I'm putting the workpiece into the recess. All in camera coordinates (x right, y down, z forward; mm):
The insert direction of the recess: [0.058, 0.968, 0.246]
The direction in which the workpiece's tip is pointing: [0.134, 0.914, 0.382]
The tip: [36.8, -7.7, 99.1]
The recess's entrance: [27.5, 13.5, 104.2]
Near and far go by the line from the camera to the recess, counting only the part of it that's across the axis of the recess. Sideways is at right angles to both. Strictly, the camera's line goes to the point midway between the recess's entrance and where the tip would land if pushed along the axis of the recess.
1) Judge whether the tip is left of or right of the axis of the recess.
Right
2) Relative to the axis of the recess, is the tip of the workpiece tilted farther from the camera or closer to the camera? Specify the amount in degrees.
9° farther
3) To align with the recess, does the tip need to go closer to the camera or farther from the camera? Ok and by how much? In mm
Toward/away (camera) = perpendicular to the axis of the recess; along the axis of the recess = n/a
3.4 mm closer
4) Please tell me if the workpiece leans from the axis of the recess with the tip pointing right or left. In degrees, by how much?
2° right
